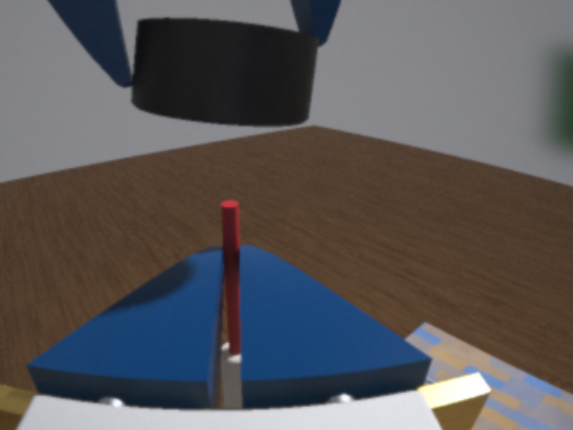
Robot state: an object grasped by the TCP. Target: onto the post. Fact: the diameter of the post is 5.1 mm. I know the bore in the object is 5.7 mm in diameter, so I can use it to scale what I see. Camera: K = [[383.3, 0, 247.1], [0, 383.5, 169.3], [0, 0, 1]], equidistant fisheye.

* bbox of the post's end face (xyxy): [220, 200, 238, 207]
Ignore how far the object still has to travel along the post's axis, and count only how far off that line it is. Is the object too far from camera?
No
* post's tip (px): [229, 203]
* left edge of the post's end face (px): [220, 204]
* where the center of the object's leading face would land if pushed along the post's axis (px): [223, 209]
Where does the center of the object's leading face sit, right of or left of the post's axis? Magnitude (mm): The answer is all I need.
left, 1.8 mm
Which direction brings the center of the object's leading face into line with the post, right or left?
right
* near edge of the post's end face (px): [229, 207]
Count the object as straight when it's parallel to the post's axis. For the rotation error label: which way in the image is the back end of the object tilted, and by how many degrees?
Right, 7°
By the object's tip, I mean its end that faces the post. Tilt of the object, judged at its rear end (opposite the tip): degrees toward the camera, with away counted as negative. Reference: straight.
-2°
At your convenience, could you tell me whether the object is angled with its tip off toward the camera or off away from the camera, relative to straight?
Toward
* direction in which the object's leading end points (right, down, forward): [-0.11, 0.95, 0.28]
